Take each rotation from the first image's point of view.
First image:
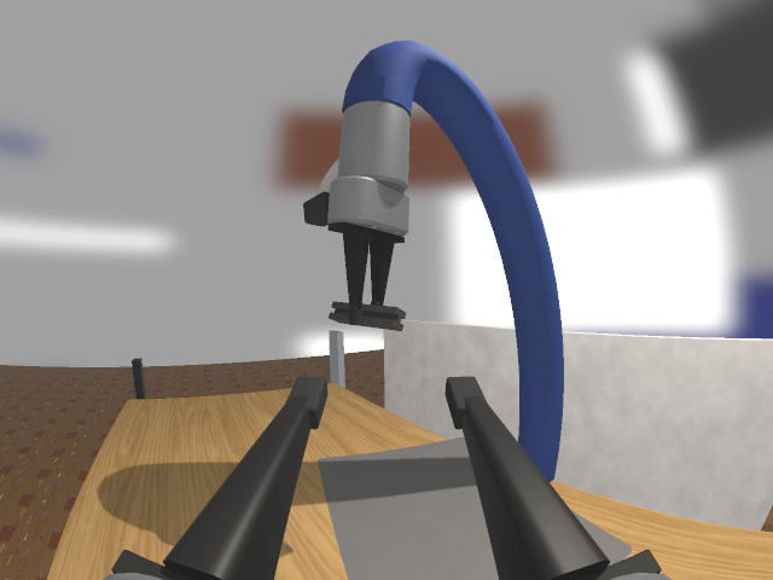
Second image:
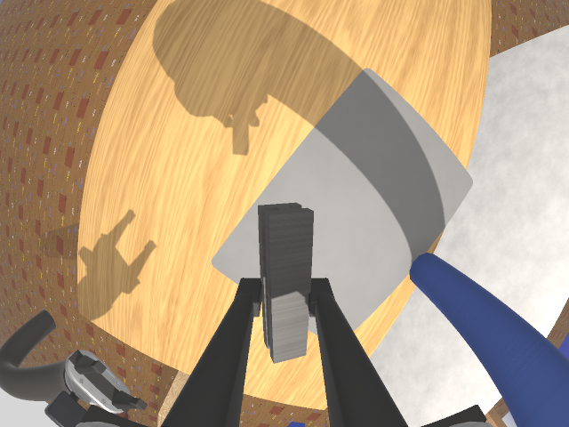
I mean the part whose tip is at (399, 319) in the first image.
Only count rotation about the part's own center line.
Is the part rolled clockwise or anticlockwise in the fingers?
clockwise

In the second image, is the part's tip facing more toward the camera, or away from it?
away
